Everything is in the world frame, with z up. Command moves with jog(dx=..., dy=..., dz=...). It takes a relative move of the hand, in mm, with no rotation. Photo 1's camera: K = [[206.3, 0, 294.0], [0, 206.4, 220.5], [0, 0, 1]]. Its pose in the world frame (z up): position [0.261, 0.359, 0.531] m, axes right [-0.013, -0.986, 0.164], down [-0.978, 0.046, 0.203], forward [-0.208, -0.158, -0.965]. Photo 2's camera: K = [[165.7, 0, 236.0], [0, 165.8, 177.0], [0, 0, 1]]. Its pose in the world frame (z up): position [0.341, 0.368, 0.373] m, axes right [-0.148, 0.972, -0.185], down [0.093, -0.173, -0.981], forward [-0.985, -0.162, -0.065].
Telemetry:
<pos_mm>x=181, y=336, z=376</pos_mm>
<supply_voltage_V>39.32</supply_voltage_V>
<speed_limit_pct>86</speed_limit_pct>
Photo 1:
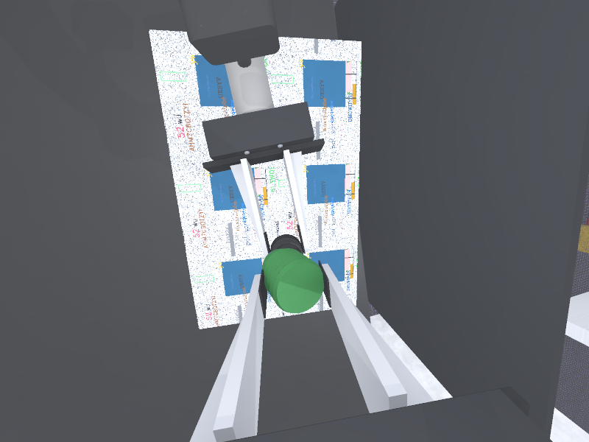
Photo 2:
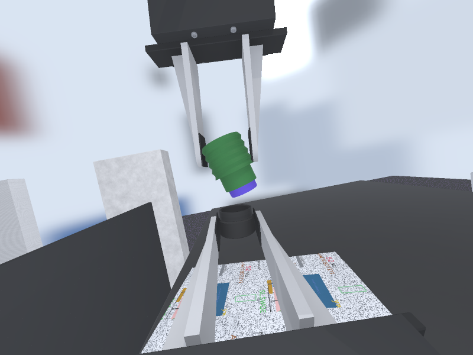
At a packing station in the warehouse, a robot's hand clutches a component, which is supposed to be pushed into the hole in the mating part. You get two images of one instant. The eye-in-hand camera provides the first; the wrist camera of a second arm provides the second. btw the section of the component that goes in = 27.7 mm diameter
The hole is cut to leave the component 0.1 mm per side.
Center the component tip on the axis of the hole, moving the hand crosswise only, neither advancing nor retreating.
jog(dx=-1, dy=-12, dz=1)
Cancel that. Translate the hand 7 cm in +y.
jog(dx=0, dy=70, dz=0)
